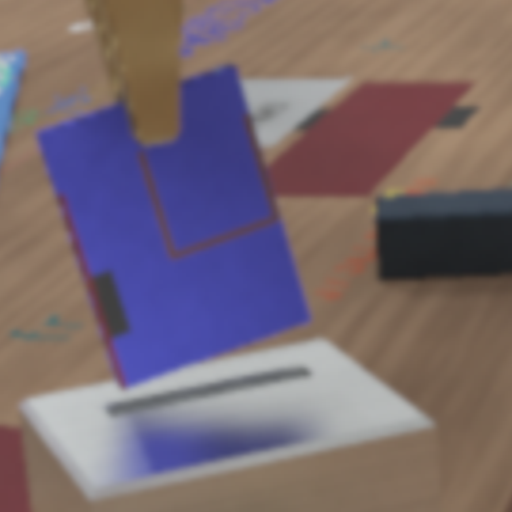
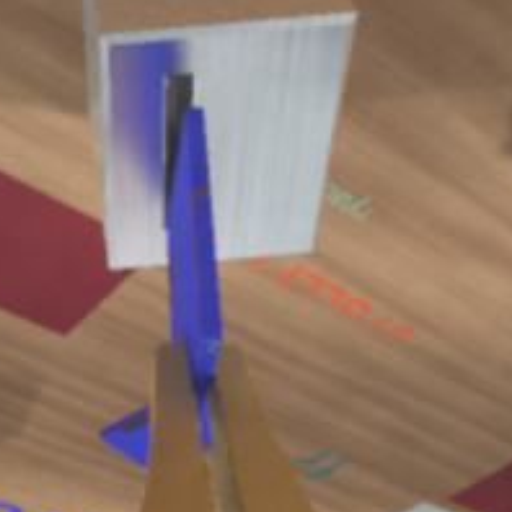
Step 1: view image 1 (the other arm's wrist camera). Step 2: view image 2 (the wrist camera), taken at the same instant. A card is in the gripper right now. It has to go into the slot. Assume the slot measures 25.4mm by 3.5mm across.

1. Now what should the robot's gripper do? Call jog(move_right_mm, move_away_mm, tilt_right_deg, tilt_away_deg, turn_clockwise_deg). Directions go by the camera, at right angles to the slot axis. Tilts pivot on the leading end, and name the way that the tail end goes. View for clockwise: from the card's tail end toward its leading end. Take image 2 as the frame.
jog(-0.2, 1.0, 7, -9, -4)
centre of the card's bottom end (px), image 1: [215, 354]
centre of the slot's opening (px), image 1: [210, 389]
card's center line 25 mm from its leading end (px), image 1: [153, 155]
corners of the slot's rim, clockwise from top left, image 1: [103, 406], [304, 364], [315, 373], [112, 416]
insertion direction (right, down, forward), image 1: [0.11, 0.94, 0.32]
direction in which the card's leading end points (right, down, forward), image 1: [0.30, 0.91, 0.27]
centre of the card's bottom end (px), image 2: [183, 171]
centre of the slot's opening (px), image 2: [178, 156]
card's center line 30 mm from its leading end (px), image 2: [196, 377]
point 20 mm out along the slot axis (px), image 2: [202, 262]
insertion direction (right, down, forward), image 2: [-0.06, -0.71, 0.70]
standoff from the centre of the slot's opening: 4.3 mm
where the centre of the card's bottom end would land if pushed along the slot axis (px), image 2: [178, 150]
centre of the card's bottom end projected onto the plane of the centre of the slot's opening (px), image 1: [218, 388]

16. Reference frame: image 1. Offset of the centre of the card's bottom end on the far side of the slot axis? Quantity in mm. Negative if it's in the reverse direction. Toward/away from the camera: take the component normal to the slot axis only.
0.3
